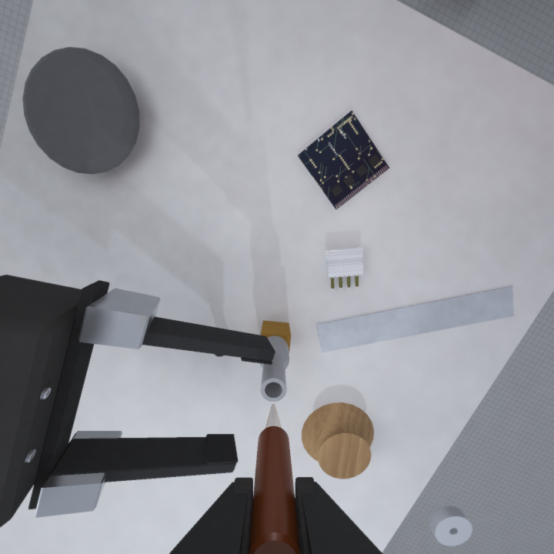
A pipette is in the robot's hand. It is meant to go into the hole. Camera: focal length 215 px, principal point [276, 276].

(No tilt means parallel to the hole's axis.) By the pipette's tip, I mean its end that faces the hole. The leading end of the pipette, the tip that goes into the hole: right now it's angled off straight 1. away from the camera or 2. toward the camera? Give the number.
1

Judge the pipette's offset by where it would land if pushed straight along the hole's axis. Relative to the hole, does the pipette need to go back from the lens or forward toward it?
Forward toward the lens, 5 mm.
